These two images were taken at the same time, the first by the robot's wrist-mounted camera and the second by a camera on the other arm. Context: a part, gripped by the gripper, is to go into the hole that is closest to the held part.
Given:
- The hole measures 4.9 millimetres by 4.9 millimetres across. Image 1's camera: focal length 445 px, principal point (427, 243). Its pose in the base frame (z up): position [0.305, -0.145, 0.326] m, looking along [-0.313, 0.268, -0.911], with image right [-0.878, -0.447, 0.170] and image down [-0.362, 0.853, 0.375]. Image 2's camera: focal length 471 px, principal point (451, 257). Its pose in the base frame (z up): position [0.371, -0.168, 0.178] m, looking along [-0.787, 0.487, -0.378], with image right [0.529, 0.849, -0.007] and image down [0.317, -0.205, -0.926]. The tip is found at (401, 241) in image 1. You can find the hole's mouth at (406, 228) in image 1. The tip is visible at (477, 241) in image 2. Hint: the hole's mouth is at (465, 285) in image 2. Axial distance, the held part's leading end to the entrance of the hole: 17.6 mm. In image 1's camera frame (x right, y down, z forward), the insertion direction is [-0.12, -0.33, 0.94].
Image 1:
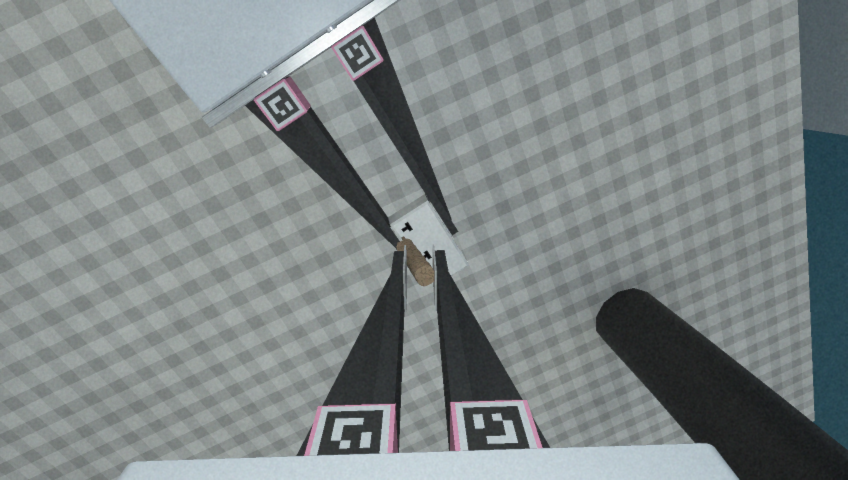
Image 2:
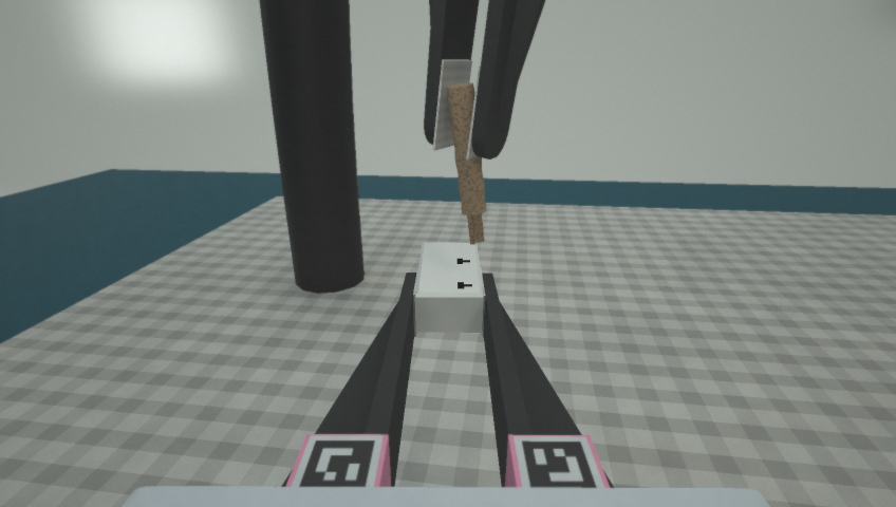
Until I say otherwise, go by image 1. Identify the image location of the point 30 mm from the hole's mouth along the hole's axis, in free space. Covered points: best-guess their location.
(411, 247)

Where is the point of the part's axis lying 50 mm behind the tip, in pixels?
(425, 275)

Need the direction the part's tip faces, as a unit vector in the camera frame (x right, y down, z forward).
[-0.24, -0.26, 0.94]

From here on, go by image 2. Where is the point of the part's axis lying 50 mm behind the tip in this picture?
(460, 87)

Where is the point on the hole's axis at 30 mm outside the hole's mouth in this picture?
(466, 206)

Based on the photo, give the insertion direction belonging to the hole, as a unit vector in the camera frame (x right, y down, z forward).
[-0.01, 0.90, 0.44]

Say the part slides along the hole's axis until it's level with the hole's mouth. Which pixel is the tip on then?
(476, 286)

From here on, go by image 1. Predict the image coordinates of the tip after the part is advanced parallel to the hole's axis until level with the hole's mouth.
(399, 231)

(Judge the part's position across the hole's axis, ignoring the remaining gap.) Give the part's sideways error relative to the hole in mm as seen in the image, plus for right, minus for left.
-3.9 mm

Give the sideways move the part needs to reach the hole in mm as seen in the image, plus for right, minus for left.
+3.9 mm

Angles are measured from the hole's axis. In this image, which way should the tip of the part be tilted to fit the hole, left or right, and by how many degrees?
Right, 7 degrees

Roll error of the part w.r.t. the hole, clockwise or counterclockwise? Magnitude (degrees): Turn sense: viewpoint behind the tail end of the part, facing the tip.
Unclear from this view: somewhere between 11 degrees clockwise and 17 degrees counterclockwise. I'd look again from closer, or from another side.

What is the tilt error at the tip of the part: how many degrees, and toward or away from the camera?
2° away from the camera

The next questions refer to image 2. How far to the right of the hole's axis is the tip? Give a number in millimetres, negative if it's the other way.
4.0
